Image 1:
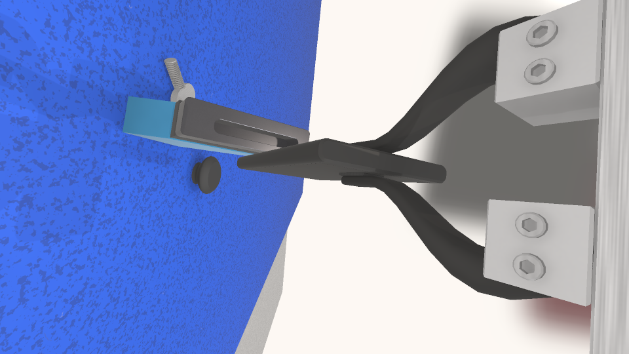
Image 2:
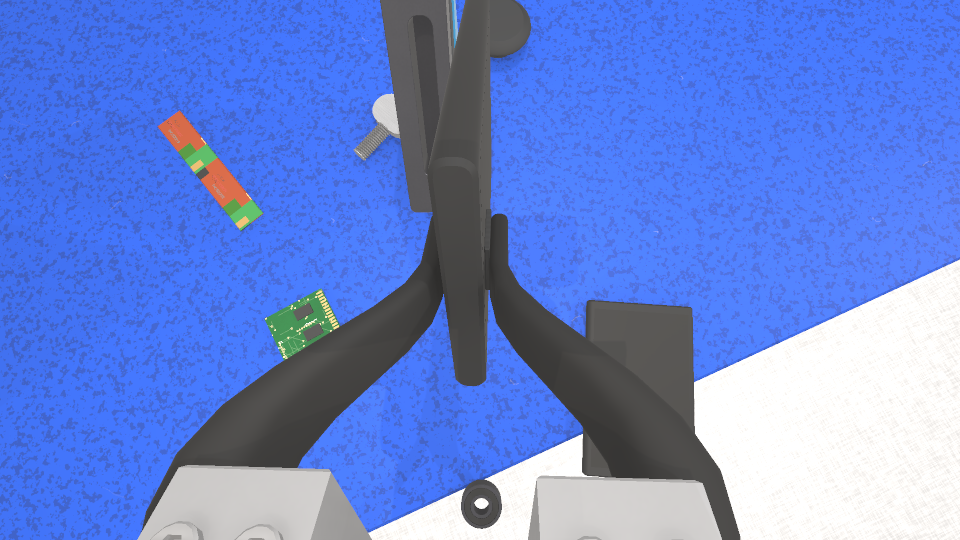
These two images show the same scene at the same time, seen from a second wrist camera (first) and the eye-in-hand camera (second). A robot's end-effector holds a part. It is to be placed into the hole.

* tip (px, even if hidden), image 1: [283, 169]
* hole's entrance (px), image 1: [260, 135]
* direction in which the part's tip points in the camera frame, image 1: [-0.50, 0.00, 0.86]
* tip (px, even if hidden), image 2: [480, 93]
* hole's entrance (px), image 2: [427, 105]
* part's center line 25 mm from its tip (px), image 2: [477, 126]
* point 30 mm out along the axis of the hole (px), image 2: [420, 133]
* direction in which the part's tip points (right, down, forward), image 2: [0.03, -0.71, 0.70]
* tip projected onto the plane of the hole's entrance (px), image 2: [479, 76]
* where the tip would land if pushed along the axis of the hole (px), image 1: [269, 168]
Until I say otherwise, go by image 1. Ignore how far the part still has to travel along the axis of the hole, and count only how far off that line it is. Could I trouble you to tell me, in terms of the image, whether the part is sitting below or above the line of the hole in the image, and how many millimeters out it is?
Below, 23.2 mm
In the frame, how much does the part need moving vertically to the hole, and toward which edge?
23.2 mm, toward the top edge
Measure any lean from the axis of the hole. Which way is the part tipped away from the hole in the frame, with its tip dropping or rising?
dropping
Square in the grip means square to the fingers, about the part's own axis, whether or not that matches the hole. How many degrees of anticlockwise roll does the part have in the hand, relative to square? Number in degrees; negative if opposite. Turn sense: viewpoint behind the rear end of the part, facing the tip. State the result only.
0
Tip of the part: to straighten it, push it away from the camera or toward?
Toward
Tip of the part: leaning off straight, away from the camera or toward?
Away
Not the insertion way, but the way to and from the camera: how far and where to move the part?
6.1 mm closer to the camera
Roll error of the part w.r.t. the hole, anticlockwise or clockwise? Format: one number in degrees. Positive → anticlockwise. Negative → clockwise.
0
